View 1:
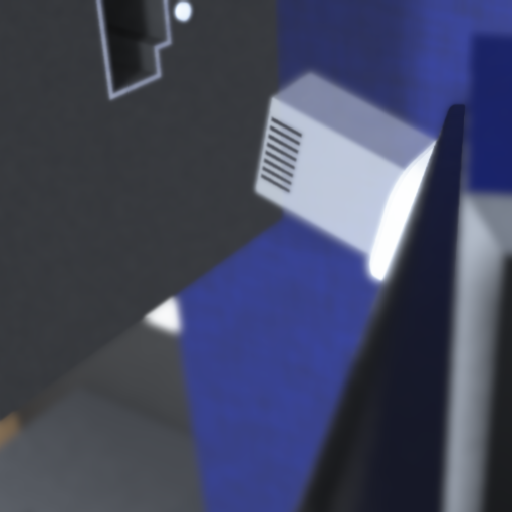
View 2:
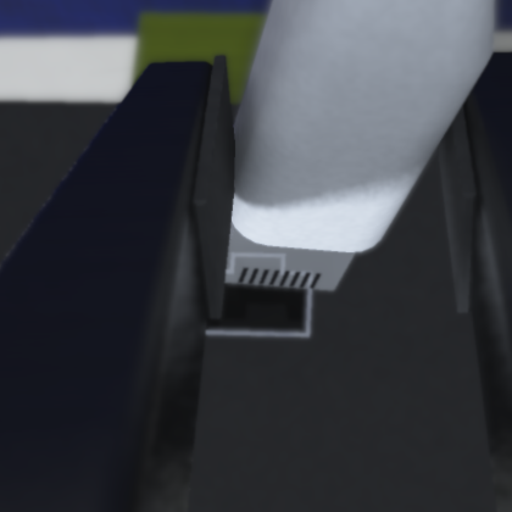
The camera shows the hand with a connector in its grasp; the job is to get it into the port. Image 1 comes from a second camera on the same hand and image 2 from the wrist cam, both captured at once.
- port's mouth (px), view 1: (129,31)
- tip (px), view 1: (280,131)
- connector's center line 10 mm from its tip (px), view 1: (365,178)
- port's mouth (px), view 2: (255,302)
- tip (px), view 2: (275,256)
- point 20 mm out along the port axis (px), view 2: (238,229)
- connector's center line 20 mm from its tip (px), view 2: (319,156)
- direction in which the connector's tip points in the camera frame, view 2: [-0.22, 0.48, 0.85]
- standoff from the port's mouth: 22.2 mm
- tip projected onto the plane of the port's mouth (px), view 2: (288,335)
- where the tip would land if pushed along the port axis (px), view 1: (108,78)
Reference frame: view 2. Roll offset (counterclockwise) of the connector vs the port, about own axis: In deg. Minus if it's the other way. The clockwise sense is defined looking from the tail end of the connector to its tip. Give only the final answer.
+3
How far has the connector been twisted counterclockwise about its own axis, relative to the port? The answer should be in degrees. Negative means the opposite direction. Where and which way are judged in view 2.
+3
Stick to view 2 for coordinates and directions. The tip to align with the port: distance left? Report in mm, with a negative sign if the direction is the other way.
+3.0
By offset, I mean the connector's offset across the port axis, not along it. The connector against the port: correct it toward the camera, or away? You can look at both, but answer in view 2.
away
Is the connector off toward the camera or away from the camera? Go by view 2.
toward the camera
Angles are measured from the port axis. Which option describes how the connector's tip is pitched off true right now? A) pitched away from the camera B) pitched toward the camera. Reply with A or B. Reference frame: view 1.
B
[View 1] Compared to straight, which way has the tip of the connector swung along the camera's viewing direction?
Toward the camera
